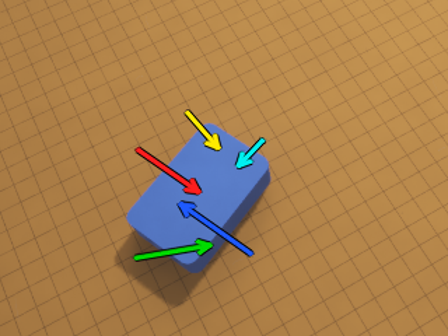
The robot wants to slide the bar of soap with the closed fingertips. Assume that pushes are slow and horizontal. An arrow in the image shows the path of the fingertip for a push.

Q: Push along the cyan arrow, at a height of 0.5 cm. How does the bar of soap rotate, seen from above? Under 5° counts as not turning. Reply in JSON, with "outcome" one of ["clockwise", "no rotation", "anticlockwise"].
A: {"outcome": "no rotation"}
